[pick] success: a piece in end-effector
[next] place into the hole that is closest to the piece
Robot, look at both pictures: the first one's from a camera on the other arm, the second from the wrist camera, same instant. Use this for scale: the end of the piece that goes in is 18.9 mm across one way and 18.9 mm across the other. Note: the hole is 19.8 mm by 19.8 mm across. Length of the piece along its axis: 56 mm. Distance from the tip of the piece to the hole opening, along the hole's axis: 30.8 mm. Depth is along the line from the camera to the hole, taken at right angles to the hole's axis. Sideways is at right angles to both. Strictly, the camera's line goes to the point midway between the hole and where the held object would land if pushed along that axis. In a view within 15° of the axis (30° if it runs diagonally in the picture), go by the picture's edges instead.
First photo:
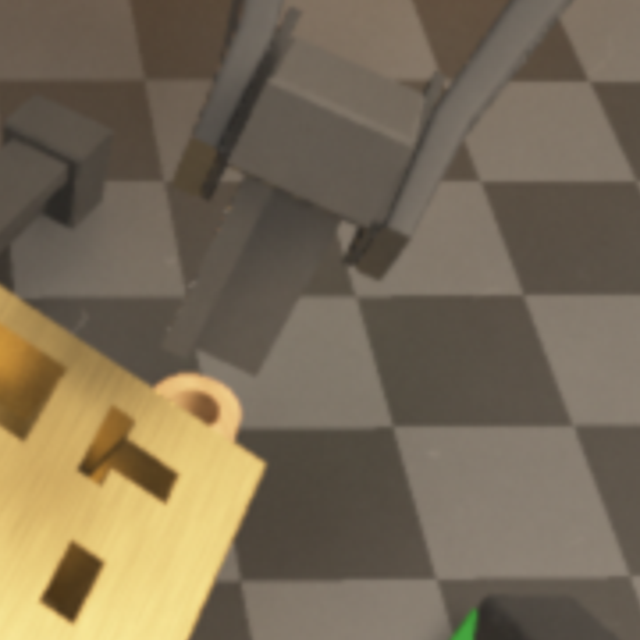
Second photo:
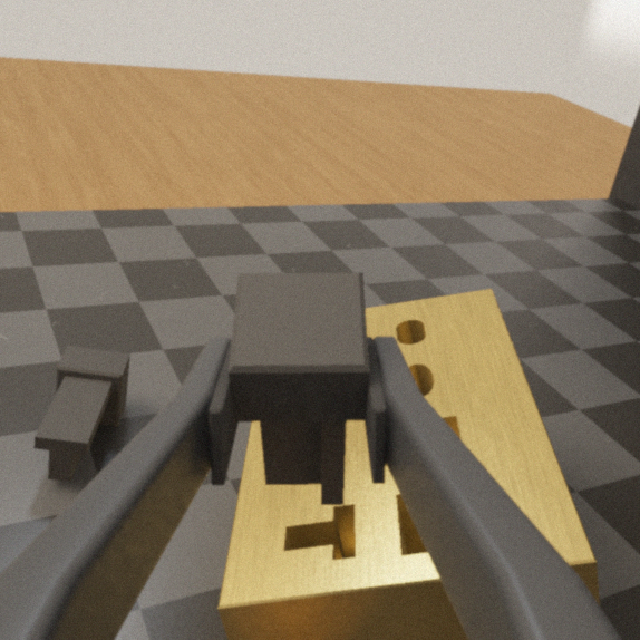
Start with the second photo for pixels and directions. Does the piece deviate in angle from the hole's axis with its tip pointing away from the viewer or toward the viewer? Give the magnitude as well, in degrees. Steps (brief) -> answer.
If it were straight, the piece would be seen about 51° from end-on
It's seen about 31° from end-on
Its tail end leans 51 - 31 = 20° toward the viewer, so its tip points away from the viewer
So: away, 20°
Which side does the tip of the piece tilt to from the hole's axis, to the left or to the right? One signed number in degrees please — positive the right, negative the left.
-7
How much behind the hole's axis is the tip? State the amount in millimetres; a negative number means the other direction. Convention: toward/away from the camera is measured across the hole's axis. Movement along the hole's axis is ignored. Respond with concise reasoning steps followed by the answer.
The second photo: tip at (304, 469), hole at (319, 534)
The first photo: tip at (214, 346), hole at (133, 463)
Let g be the gap along the axis, d the offset away from the second photo's camera, and s the offset to the right in the second photo
s ≈ 0.2 mm
In the second photo it looks 15.4 mm out along the axis: 0.73 g + 0.68 d = 15.4
In the first photo it looks 27.0 mm out along the axis: 0.64 g - 0.69 d - 0.33 s = 27.0
Solving: g = 30.9 mm, d = -10.5 mm
So: -10.5
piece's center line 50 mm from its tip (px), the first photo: (334, 117)
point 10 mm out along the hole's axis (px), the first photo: (156, 440)
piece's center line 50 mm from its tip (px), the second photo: (300, 337)
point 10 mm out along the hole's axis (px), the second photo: (312, 506)
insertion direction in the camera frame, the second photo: [0.18, 0.91, 0.38]
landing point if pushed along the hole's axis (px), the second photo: (327, 562)
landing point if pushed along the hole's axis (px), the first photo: (142, 423)
